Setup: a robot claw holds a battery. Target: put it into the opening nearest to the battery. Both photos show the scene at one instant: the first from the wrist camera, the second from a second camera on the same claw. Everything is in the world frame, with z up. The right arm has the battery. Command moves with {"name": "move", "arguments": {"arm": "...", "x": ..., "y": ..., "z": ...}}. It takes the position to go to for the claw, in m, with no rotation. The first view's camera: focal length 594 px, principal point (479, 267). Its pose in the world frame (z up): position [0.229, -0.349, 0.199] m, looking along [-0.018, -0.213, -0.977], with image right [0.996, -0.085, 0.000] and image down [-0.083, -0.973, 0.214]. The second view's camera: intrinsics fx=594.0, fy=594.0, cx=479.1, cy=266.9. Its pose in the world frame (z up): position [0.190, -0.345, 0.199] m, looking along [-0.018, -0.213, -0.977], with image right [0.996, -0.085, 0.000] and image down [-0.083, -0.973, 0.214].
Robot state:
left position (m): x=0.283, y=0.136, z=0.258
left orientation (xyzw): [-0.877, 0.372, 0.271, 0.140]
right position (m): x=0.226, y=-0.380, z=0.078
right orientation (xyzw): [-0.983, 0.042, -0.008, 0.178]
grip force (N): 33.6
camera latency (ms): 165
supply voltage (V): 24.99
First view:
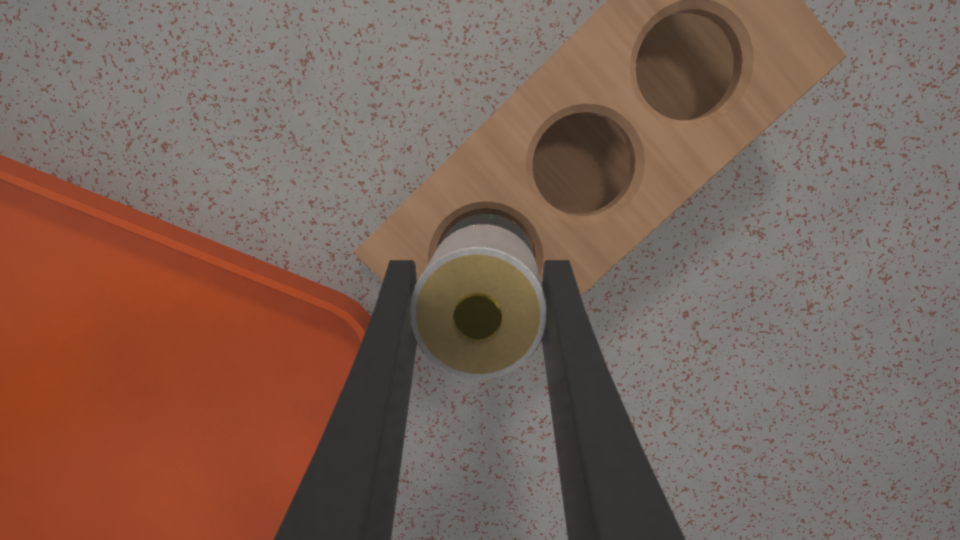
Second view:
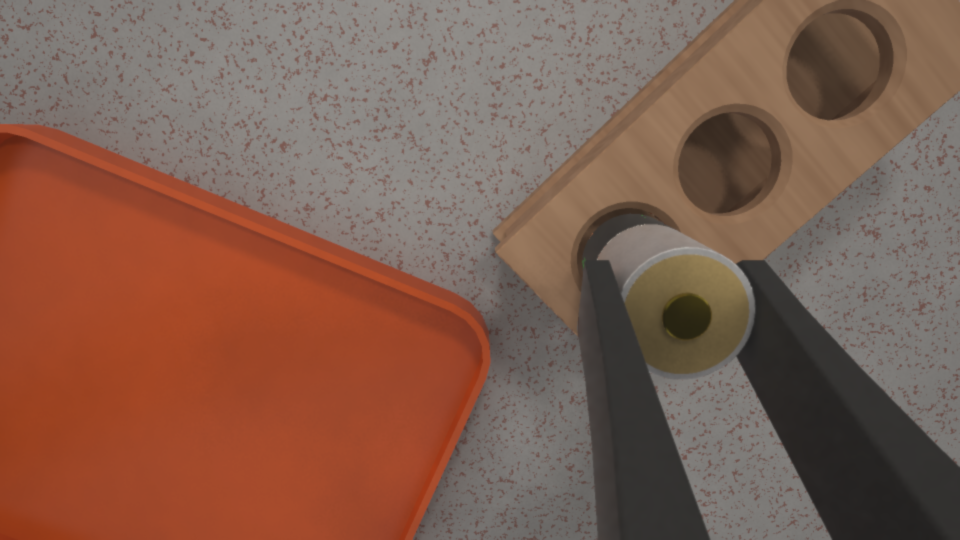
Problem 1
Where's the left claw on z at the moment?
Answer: 0.258
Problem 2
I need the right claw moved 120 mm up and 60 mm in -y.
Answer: {"name": "move", "arguments": {"arm": "right", "x": 0.226, "y": -0.440, "z": 0.198}}
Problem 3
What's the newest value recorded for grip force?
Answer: 33.6 N
